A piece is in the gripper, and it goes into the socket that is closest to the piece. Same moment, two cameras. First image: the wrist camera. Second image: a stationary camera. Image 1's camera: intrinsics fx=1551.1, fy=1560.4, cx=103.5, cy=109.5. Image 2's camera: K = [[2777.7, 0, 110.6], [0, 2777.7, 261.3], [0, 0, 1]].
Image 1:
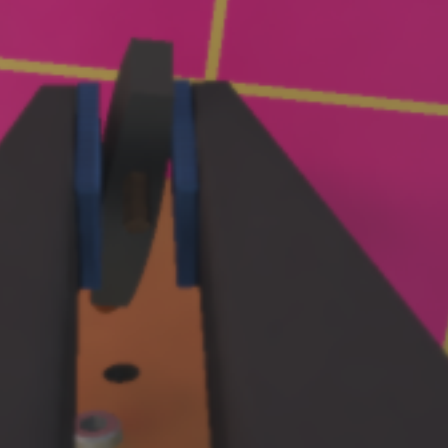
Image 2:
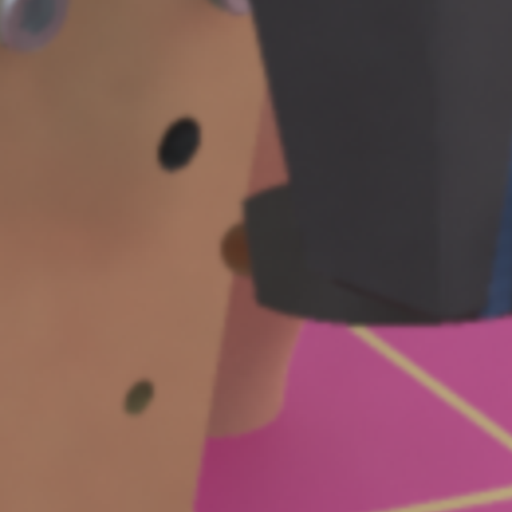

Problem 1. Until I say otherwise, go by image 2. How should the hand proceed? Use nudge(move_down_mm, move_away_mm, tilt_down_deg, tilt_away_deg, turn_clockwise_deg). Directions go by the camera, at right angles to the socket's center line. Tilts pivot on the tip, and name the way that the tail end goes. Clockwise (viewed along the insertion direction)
nudge(-4.9, -4.6, 17, 24, 0)
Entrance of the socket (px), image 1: (121, 373)
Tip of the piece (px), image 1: (104, 303)
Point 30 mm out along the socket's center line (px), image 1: (101, 142)
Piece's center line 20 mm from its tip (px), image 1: (125, 201)
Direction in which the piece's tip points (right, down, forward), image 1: [-0.12, 0.66, 0.74]
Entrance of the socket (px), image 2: (179, 144)
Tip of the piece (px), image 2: (237, 249)
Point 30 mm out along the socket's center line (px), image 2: (476, 302)
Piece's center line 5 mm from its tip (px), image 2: (273, 247)
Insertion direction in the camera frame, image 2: [-0.66, -0.39, 0.64]
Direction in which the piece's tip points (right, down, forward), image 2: [-0.50, 0.02, 0.87]
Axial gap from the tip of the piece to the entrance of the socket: 0.60 cm
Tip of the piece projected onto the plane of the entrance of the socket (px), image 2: (182, 219)
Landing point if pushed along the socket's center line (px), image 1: (108, 346)
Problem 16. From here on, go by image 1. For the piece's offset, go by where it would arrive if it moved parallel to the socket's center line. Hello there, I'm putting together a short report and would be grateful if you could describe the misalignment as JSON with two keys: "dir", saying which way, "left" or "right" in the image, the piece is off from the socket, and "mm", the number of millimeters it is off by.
{"dir": "left", "mm": 1.3}
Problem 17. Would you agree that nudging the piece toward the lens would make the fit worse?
No
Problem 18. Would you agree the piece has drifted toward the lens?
No
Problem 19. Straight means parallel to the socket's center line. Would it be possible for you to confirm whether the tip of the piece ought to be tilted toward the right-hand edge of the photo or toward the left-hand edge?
It ought to be tilted toward the right-hand edge.
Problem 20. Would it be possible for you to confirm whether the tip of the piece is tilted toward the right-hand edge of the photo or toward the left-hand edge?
It is tilted toward the left-hand edge.
